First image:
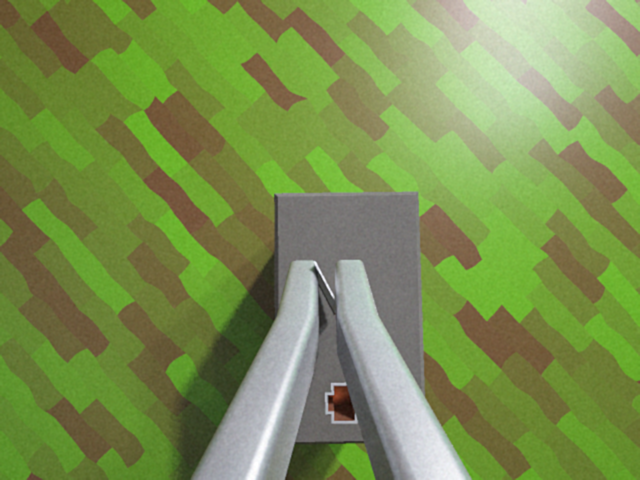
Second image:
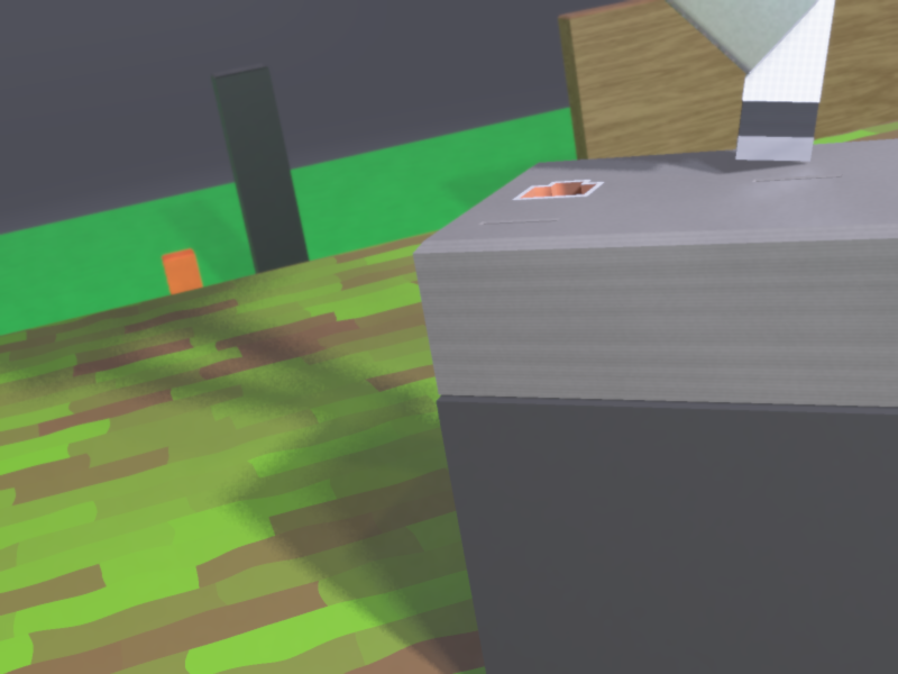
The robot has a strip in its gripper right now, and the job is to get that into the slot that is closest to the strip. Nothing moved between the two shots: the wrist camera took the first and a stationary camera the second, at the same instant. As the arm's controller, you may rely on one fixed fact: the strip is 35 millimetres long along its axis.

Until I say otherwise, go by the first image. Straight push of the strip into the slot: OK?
No. Tilt the strip's rear end 12 degrees toward the bottom of the picture, pivoting on its tip. Roll it 27 degrees clockwise, as seen from its rear end. Shift the strip 5.9 mm right and 5.1 mm toward the top of the picture. Then guide it straight in.

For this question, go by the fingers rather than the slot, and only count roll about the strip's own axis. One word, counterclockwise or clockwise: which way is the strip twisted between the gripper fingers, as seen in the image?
counterclockwise

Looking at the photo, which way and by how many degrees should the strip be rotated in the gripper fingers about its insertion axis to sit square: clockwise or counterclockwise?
clockwise, 27°
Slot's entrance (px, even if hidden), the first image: x=342, y=285
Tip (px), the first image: x=326, y=300
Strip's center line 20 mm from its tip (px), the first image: x=325, y=291
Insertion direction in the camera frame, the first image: [-0.01, 0.07, 1.00]
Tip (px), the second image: x=772, y=159
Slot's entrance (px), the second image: x=796, y=178
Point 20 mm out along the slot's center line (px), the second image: x=787, y=54
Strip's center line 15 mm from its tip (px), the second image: x=785, y=70
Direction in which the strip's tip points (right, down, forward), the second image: [-0.03, 0.91, 0.41]
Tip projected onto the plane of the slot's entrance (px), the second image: x=773, y=170
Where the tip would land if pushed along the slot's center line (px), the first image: x=326, y=299
